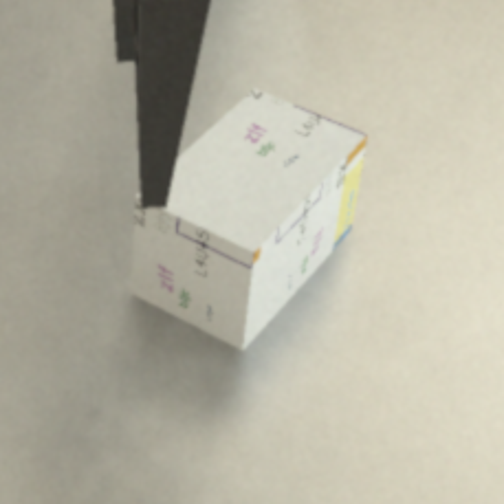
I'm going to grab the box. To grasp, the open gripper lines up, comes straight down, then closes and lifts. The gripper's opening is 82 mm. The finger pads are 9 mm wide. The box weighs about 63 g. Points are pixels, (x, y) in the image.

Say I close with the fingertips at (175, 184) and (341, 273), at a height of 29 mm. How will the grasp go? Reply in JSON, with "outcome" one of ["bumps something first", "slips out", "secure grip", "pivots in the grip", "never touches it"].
{"outcome": "secure grip"}
